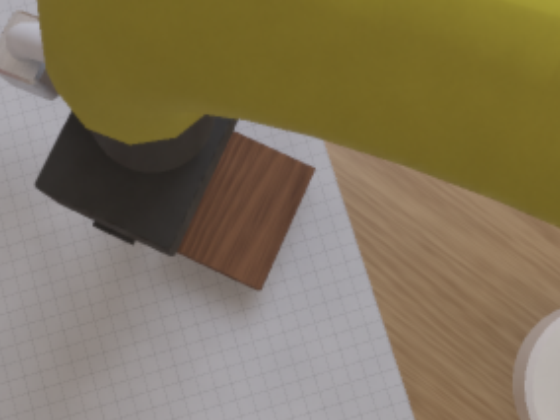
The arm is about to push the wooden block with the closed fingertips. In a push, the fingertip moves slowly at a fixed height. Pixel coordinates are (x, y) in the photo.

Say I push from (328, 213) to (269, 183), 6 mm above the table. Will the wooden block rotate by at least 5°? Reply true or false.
true
